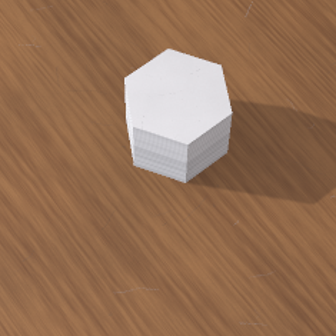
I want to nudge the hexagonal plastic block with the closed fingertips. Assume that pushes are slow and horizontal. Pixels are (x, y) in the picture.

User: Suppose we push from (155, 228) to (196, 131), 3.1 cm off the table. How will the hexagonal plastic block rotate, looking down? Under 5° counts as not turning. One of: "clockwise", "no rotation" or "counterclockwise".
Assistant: counterclockwise

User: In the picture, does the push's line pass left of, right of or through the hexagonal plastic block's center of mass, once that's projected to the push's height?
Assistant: Right of it

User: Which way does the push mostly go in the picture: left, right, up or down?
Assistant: up
